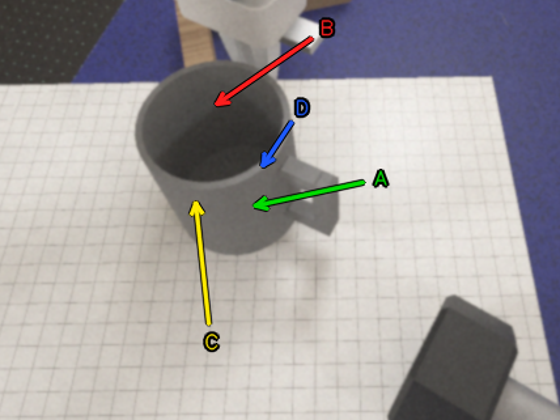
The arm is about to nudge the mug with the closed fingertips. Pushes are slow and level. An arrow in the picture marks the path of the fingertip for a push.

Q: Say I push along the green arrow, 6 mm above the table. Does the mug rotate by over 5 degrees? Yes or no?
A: Yes
